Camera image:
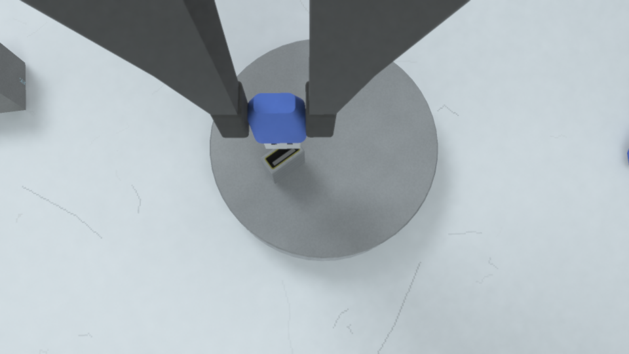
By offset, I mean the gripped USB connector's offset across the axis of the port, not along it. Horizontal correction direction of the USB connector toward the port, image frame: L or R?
L
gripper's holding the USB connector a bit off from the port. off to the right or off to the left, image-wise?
to the right
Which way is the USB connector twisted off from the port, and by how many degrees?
Clockwise, 36°
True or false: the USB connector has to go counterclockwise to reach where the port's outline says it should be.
True.
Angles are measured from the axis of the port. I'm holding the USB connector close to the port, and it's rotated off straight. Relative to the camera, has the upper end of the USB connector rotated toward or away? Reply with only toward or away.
away
